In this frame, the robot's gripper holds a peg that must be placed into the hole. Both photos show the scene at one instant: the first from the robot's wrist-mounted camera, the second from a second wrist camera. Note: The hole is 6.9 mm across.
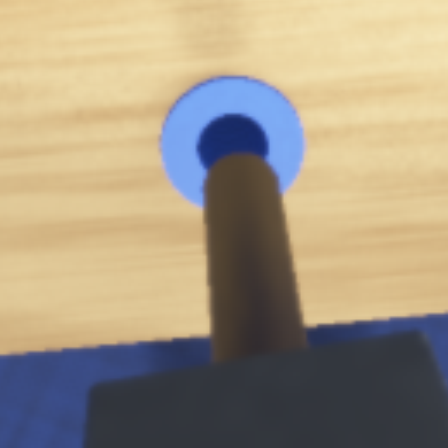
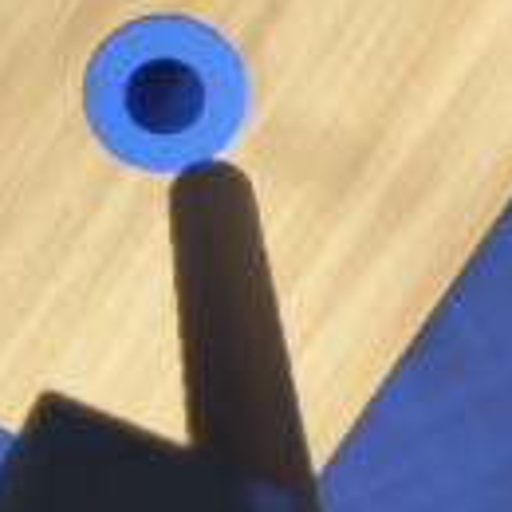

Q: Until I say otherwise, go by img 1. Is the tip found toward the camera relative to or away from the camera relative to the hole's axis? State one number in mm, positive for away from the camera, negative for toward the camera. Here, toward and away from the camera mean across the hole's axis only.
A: -3.0

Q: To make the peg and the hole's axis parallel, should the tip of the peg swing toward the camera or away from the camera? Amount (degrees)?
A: away, 2°

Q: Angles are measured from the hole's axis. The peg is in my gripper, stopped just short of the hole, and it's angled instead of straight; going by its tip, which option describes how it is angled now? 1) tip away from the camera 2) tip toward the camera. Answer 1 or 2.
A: 2

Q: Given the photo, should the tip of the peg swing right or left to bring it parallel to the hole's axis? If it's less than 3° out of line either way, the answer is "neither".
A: neither

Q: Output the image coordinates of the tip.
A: [241, 188]

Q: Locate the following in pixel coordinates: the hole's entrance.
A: [232, 147]

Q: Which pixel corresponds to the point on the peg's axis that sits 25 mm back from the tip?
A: [259, 346]

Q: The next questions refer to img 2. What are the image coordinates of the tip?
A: [211, 200]

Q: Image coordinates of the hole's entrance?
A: [164, 96]

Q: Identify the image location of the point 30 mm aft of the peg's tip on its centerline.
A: [242, 409]

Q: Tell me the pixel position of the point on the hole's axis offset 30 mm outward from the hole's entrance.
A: [185, 264]

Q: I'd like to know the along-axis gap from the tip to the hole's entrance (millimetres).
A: 17.0 mm

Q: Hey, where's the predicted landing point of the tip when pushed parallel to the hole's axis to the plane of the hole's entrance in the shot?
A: [196, 112]

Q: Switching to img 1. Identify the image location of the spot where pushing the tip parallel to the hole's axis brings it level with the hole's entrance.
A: [229, 117]
